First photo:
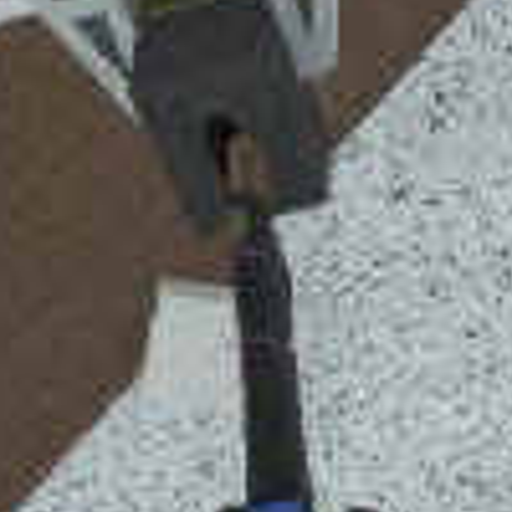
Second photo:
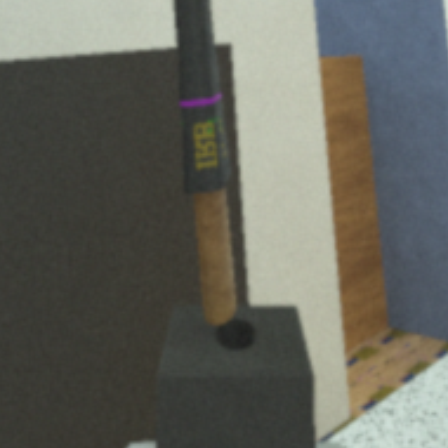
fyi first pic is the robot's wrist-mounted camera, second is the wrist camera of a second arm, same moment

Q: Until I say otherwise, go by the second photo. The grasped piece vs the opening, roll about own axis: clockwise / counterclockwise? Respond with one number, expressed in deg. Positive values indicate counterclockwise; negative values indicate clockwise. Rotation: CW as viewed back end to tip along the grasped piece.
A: -4

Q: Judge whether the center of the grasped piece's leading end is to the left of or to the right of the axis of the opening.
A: Left

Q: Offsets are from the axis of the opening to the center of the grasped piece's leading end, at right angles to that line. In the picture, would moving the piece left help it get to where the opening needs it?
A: No

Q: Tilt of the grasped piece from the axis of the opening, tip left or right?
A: Right

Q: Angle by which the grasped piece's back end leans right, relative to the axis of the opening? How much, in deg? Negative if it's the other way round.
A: -6

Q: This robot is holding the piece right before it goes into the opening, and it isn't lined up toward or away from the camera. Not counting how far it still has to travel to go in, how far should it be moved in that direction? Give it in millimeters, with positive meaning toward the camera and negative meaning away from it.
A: +1 mm
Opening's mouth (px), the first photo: [229, 151]
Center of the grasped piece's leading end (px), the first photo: [248, 166]
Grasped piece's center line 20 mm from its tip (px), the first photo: [260, 282]
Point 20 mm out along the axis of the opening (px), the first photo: [221, 272]
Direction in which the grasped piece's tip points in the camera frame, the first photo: [-0.06, -0.56, 0.82]
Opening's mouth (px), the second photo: [235, 333]
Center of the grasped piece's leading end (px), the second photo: [220, 311]
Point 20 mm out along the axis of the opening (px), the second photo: [235, 139]
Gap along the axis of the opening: 2 mm
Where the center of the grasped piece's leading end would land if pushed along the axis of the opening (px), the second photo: [220, 329]
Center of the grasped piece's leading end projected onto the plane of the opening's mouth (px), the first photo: [249, 156]

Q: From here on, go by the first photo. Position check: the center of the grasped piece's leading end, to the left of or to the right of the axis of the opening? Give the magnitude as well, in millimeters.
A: 2 mm right

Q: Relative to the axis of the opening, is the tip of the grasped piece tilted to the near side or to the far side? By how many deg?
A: 3 degrees to the far side

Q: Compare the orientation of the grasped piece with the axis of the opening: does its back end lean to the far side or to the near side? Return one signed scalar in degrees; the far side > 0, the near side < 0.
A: -3
